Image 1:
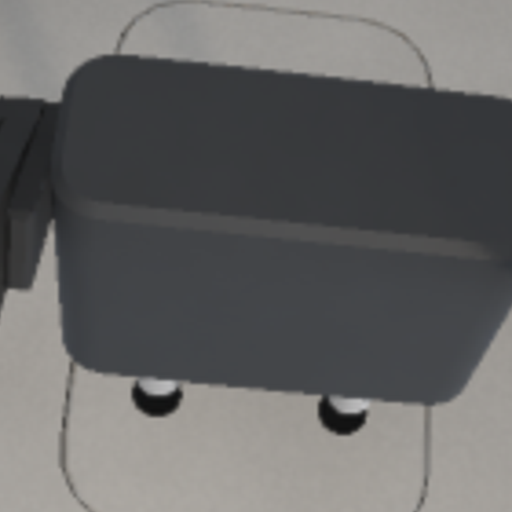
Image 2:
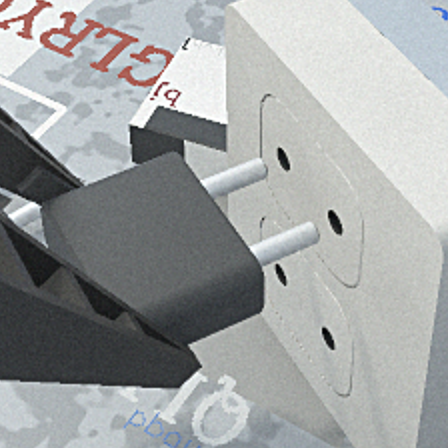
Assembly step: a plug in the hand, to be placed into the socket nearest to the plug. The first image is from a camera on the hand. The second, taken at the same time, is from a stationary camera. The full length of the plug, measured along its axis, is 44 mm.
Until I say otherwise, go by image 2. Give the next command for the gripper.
It's lined up and straight, so guide it straight in.
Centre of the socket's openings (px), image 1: (250, 403)
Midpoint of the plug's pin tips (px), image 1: (254, 386)
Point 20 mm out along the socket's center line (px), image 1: (269, 320)
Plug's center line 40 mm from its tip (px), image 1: (303, 180)
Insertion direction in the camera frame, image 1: [-0.10, 0.47, 0.88]
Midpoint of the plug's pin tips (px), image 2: (288, 198)
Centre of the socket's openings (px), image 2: (308, 190)
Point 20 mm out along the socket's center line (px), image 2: (217, 227)
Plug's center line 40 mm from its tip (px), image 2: (100, 276)
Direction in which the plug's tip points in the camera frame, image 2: [0.90, -0.32, 0.30]
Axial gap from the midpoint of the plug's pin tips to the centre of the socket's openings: 4 mm
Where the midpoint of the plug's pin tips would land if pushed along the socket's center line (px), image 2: (308, 190)
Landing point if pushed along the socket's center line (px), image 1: (250, 402)
